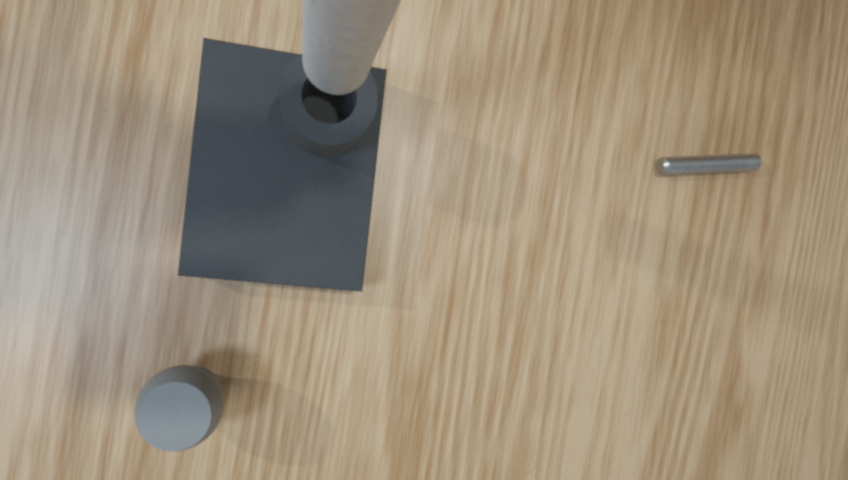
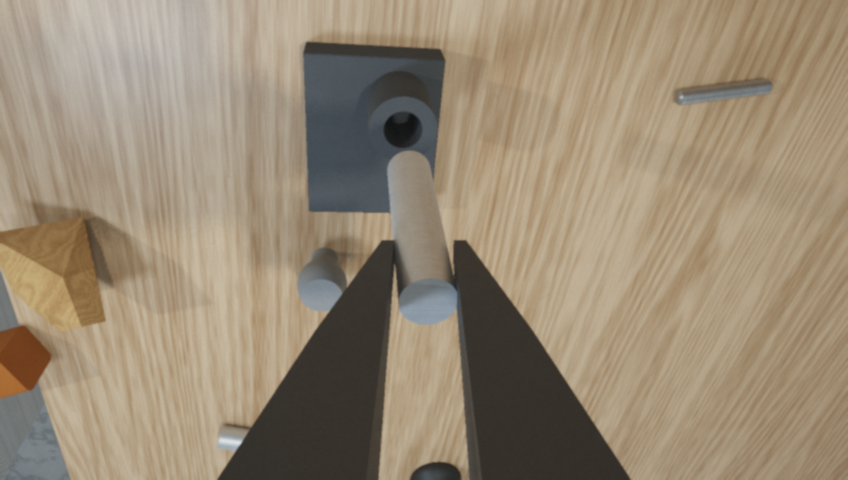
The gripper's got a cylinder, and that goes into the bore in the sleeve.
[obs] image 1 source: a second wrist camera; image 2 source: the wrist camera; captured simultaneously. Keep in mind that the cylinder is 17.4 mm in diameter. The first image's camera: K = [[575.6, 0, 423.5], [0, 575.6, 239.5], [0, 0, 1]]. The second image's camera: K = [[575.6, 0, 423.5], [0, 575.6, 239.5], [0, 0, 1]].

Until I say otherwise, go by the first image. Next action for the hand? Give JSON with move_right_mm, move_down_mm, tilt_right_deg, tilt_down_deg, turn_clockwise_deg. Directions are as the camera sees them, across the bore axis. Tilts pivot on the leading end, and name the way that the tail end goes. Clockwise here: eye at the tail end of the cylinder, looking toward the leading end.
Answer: {"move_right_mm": 0.3, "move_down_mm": 0.3, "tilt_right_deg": 0, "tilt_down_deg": 0, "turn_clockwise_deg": 0}
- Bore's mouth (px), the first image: [329, 96]
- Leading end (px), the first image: [336, 61]
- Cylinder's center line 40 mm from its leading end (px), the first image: [348, 4]
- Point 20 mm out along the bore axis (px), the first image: [333, 81]
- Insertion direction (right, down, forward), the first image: [-0.21, -0.03, 0.98]
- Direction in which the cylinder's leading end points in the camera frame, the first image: [-0.21, -0.03, 0.98]
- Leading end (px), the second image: [408, 170]
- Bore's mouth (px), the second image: [403, 130]
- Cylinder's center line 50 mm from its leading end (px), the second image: [419, 239]
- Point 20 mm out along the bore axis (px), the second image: [406, 148]
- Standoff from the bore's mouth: 41 mm
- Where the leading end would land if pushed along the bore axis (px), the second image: [402, 129]
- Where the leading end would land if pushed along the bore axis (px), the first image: [328, 95]
